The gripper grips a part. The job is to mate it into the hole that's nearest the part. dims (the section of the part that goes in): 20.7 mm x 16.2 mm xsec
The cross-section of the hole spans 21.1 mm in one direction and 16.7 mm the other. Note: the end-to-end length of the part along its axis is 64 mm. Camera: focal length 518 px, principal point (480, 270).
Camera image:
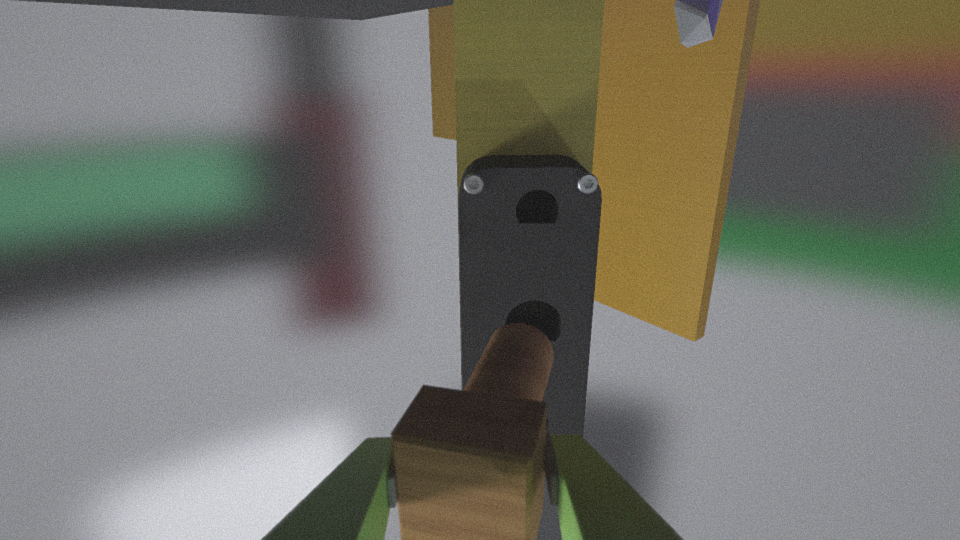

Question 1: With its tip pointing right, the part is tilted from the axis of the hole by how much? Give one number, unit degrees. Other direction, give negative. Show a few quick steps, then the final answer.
Tip at (521, 351)
50 mm back along its center line: (478, 458)
If it were straight, that would be at (537, 463)
The difference has a component of 57.1 px left
At about 4.41 px/mm, that's 57.1 / 4.41 = 12.9 mm
Its rear end leans asin(12.9 / 50) = 15° that way, so its tip points right
So: +15
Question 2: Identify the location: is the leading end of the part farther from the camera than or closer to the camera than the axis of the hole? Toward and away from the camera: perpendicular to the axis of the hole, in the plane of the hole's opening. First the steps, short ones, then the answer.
Tip at (521, 351), hole at (533, 326)
Gap along the axis ≈ 28.2 mm
Pushed straight in, it lands at (515, 312)
Its miss has a component of 16.8 px closer to the camera
Scale that way ≈ 2.45 px/mm
Offset = 16.8 / 2.45 = 6.9 mm
So: closer
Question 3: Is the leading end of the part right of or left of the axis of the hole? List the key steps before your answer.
Tip at (521, 351), hole at (533, 326)
Gap along the axis ≈ 28.2 mm
Pushed straight in, it lands at (515, 312)
Its miss has a component of 15.2 px left
Scale that way ≈ 2.73 px/mm
Offset = 15.2 / 2.73 = 5.6 mm
So: left
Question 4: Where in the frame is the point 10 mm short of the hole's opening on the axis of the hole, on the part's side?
(536, 339)
